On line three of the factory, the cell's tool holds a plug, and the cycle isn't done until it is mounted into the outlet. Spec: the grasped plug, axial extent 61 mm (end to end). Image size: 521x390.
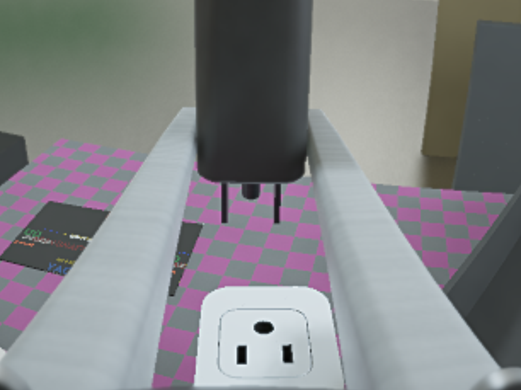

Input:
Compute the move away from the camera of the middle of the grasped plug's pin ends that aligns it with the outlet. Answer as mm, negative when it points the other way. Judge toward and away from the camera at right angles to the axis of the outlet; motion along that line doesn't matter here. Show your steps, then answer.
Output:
Bottom at (250, 207), outlet at (264, 341)
Gap along the axis ≈ 42.7 mm
Pushed straight in, it lands at (249, 323)
Its miss has a component of 18.0 px away from the camera
Scale that way ≈ 2.36 px/mm
Offset = 18.0 / 2.36 = 7.6 mm
Answer: -7.6
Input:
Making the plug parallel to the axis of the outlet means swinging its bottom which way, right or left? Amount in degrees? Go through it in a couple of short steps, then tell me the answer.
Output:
Bottom at (250, 207)
50 mm back along its center line: (253, 16)
If it were straight, that would be at (253, 18)
The difference has a component of 0.4 px left
At about 4.42 px/mm, that's 0.4 / 4.42 = 0.1 mm
Its rear end leans asin(0.1 / 50) = 0° that way
Answer: 0°
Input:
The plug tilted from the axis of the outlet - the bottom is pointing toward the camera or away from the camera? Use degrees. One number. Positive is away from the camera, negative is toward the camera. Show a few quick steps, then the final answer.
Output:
If it were straight, the plug would be seen about 57° from end-on
It's seen about 59° from end-on
Its rear end leans 59 - 57 = 2° away from the camera, so its bottom points toward the camera
Answer: -2
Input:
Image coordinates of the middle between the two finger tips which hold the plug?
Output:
(252, 117)
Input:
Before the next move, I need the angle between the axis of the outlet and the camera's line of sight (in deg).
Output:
43°
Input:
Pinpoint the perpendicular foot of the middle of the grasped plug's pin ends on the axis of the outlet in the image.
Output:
(268, 224)
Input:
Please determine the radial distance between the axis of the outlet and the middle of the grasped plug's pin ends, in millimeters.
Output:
8.8 mm
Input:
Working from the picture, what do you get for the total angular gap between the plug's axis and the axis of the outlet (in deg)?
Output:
2°
